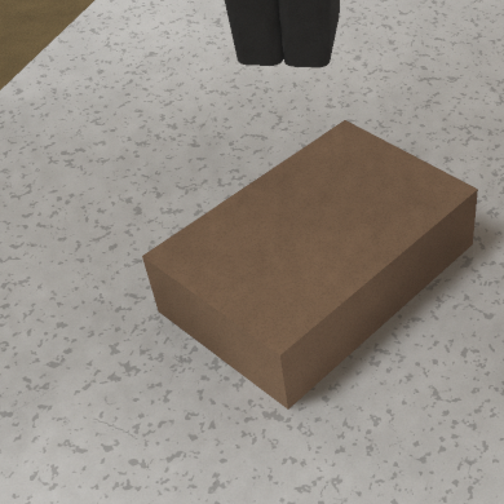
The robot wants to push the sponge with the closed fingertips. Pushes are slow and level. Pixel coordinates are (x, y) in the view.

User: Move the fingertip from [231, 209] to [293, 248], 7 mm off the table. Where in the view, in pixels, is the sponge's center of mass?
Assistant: [319, 249]

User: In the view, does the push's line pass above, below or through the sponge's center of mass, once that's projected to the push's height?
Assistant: Through it

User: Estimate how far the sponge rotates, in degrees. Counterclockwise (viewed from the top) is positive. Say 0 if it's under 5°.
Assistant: 0
